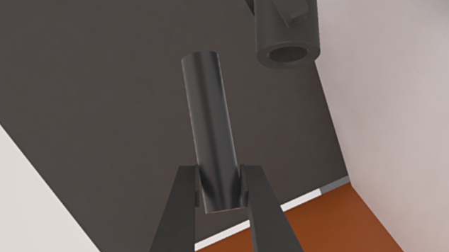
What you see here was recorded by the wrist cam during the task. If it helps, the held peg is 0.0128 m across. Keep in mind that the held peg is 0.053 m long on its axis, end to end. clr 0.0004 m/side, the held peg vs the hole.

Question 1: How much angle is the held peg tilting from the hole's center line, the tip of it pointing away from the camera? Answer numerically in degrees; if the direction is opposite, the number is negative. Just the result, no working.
-6
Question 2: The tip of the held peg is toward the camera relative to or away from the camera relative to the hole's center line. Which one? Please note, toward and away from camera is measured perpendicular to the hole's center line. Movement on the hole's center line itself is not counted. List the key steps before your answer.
Tip at [199, 58], hole at [288, 56]
Gap along the axis ≈ 2.4 mm
Pushed straight in, it lands at [199, 51]
Its miss has a component of 9.5 px toward the camera
Scale that way ≈ 1.27 px/mm
Offset = 9.5 / 1.27 = 7.5 mm
=> Toward
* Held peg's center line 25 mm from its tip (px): [211, 128]
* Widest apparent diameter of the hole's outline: 39 px
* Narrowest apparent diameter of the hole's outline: 17 px
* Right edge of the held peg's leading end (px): [218, 54]
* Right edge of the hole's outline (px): [307, 55]
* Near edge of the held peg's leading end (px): [198, 51]
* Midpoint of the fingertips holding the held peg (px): [219, 172]
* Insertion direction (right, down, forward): [0.00, -0.97, 0.23]
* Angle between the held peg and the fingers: 49°
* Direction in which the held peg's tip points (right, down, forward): [-0.16, -0.98, 0.13]
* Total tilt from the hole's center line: 10°
